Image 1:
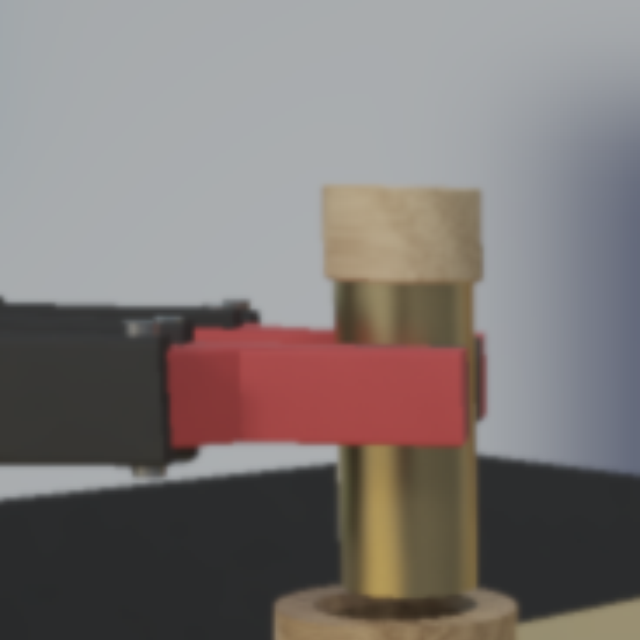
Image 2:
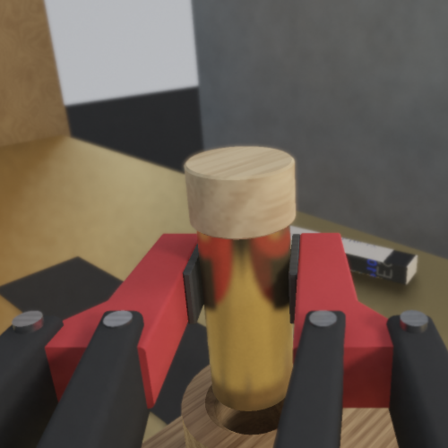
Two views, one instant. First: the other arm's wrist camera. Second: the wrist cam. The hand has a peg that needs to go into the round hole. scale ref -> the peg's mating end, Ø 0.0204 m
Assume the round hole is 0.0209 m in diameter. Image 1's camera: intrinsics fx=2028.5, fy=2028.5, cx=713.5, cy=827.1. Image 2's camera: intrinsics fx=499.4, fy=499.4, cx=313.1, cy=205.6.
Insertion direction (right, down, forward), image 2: [0.00, 0.93, 0.37]
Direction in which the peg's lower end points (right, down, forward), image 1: [-0.03, 0.96, 0.29]
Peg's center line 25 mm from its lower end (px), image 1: (406, 417)
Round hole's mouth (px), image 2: (255, 395)
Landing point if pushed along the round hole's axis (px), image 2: (253, 389)
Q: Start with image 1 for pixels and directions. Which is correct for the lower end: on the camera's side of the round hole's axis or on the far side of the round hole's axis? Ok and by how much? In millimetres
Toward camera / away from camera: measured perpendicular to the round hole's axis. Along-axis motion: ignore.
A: 0.4 mm to the far side
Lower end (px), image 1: (409, 585)
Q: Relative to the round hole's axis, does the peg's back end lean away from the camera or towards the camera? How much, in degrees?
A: 0°
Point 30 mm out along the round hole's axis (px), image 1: (392, 403)
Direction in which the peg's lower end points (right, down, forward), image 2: [0.00, 0.93, 0.37]
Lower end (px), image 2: (253, 380)
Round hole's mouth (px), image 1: (396, 604)
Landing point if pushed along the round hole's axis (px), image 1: (410, 603)
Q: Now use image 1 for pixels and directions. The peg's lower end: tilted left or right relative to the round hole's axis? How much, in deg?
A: 0°
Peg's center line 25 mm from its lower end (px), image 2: (248, 295)
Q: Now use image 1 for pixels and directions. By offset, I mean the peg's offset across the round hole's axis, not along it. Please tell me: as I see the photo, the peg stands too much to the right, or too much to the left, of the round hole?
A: Too much to the right
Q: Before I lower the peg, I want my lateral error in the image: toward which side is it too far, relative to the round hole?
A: The right.
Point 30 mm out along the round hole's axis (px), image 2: (249, 291)
